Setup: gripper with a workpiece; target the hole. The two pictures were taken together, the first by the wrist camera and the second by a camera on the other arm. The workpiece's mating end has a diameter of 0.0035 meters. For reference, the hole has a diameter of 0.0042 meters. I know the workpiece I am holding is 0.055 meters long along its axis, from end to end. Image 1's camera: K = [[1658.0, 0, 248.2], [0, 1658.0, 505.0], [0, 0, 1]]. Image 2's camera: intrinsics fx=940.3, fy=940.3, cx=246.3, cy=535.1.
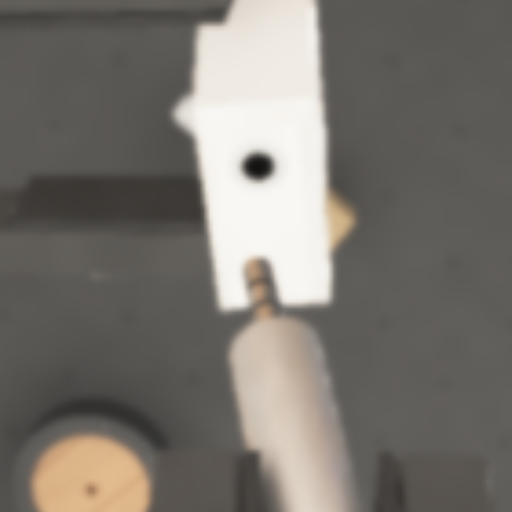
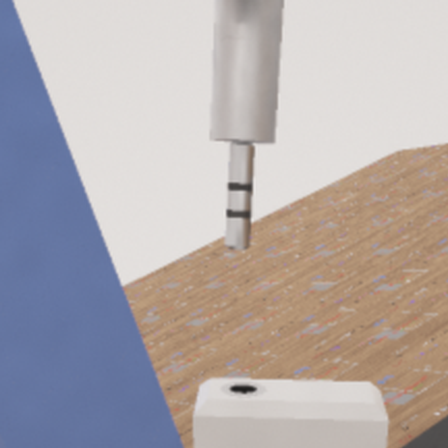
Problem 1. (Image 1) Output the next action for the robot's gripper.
Tilt the workpiece's tail end 8° left, pivoting on its tip. Move the workpiece 1.1 mm away from the camera. Then push it straight in.
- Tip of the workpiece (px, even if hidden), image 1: (256, 265)
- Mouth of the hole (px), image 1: (258, 166)
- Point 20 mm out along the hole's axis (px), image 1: (257, 272)
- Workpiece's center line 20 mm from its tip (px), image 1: (284, 392)
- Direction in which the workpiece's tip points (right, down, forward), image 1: [-0.13, -0.71, 0.69]
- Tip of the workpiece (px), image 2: (237, 249)
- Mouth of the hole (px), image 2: (243, 389)
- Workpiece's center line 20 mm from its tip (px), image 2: (244, 92)
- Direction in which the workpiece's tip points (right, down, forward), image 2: [-0.06, 0.94, 0.34]
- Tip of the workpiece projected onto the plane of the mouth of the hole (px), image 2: (235, 388)
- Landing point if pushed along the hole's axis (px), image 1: (257, 157)
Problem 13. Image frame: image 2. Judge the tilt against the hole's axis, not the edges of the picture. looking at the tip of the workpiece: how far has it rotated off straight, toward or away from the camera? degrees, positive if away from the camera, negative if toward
-8°
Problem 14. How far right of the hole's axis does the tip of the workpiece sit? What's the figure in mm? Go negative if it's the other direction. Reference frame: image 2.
-1.1
